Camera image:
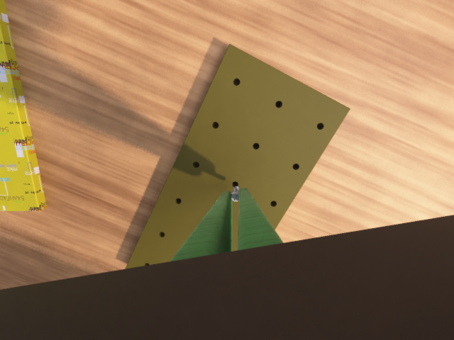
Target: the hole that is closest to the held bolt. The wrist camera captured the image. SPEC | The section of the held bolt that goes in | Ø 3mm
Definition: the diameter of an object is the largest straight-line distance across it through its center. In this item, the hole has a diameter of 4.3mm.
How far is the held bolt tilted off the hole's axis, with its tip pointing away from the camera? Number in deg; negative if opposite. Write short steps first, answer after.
Tip at [236, 188]
10 mm back along its center line: [235, 193]
If it were straight, that would be at [235, 193]
The difference has a component of 0.1 px away from the camera
At about 1.52 px/mm, that's 0.1 / 1.52 = 0.1 mm
Its tail end leans asin(0.1 / 10) = 1° that way, so its tip points toward the camera
Final answer: -1
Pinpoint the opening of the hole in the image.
[235, 184]
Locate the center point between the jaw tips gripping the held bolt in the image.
[235, 194]
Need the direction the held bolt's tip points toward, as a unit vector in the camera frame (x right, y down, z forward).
[0.07, -0.26, 0.96]
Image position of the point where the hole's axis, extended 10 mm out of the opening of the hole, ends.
[234, 189]
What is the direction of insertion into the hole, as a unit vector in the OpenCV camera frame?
[0.07, -0.26, 0.96]
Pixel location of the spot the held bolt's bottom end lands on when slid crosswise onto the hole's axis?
[234, 188]
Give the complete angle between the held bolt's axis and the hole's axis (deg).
0°
